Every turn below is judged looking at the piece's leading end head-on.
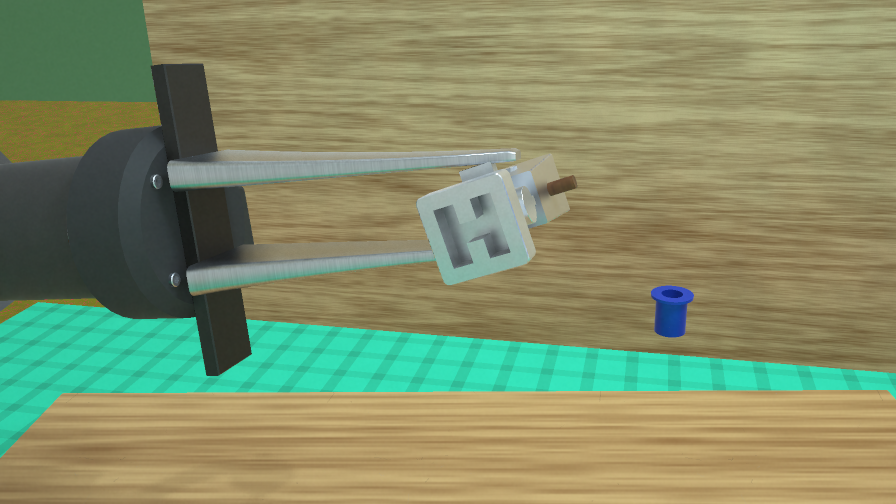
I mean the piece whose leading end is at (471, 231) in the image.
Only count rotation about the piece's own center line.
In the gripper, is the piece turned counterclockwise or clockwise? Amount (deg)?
Counterclockwise, 14 degrees
